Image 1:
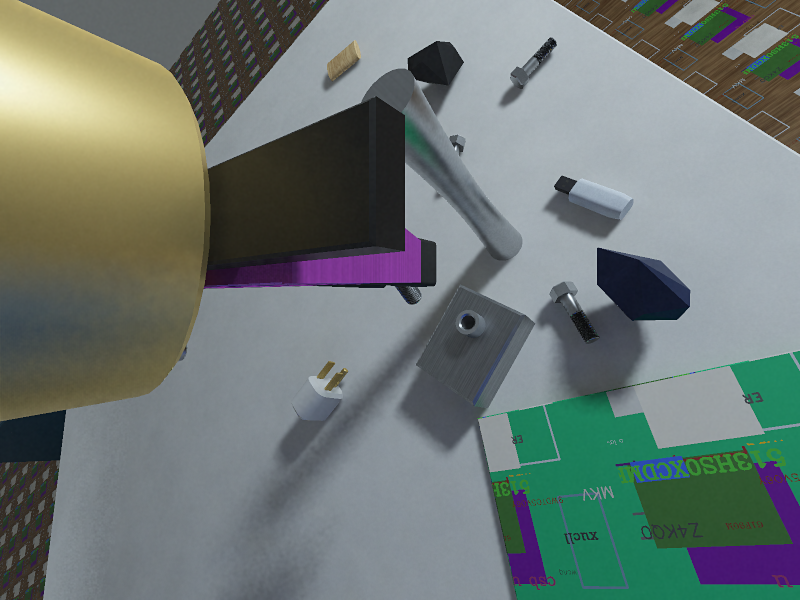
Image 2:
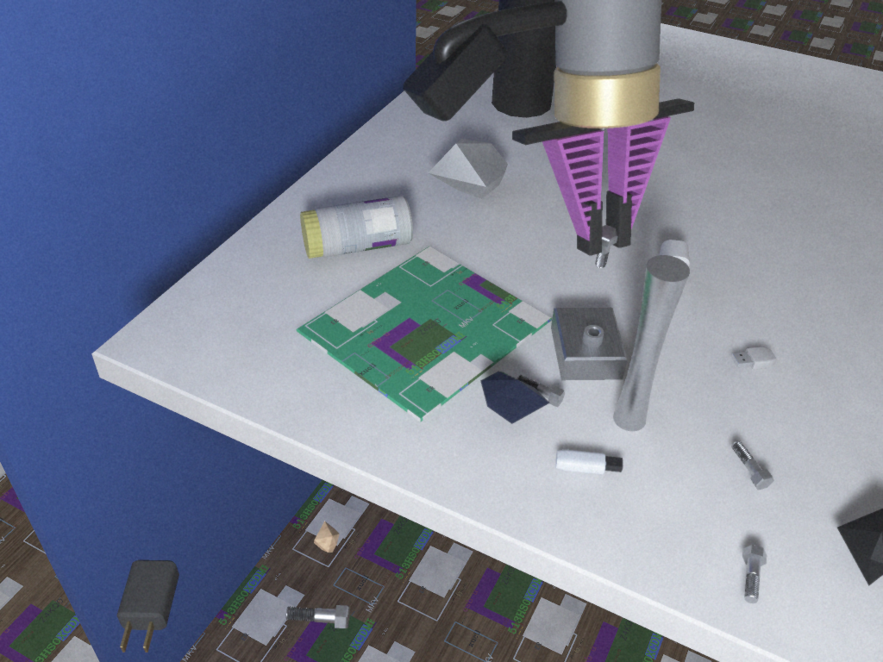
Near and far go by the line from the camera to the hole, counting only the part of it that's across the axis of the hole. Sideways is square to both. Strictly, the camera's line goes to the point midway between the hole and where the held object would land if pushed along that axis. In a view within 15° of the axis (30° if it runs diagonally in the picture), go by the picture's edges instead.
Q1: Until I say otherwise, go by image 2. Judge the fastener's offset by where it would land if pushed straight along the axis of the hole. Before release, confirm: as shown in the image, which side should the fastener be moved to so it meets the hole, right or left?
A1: Right
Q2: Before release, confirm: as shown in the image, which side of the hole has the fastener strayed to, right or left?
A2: Left
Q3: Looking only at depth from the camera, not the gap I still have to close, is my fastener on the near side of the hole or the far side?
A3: It's on the far side.
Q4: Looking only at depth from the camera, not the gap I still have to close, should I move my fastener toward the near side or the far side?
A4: Toward the near side.
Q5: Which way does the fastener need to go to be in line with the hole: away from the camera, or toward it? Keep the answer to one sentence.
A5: It needs to go toward the camera.
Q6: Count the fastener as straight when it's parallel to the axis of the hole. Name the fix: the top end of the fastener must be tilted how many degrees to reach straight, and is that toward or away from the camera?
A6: 16 degrees away from the camera
